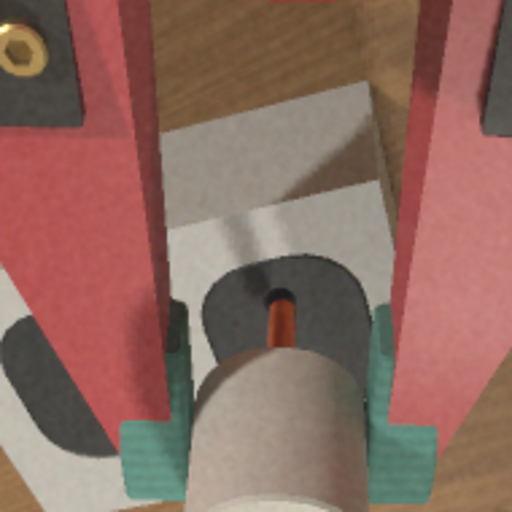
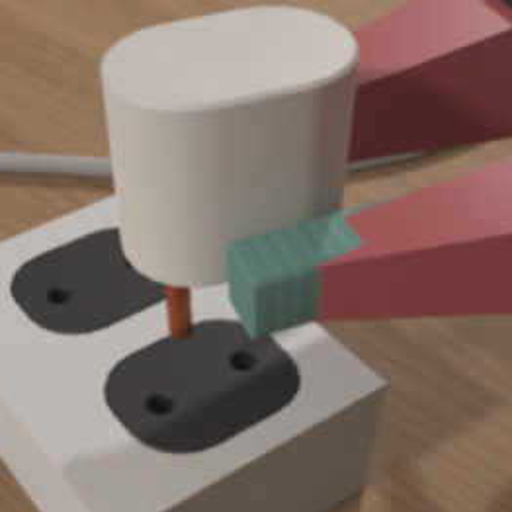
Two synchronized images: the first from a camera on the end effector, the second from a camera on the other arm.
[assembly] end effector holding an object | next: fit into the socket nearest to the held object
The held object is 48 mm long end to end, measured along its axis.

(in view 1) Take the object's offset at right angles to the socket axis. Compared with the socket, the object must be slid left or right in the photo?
Right
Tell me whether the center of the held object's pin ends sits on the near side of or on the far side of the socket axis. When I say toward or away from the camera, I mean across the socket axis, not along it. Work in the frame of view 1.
near side
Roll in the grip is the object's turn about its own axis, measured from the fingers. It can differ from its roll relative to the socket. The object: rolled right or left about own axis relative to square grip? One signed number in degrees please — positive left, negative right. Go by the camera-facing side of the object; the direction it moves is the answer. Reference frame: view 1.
0
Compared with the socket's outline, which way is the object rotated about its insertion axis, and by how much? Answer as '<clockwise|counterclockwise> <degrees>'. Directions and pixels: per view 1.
clockwise 16
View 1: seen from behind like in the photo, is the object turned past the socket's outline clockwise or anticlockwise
clockwise
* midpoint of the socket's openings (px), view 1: (293, 344)
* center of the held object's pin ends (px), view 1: (281, 356)
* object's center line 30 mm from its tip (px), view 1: (278, 489)
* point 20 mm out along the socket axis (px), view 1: (294, 422)
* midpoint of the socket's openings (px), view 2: (202, 381)
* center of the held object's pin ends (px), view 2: (230, 320)
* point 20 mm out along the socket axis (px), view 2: (200, 298)
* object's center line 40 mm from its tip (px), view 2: (230, 108)
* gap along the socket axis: 11.1 mm
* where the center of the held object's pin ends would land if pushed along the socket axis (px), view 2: (230, 365)
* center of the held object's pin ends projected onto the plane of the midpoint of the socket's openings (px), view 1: (281, 314)
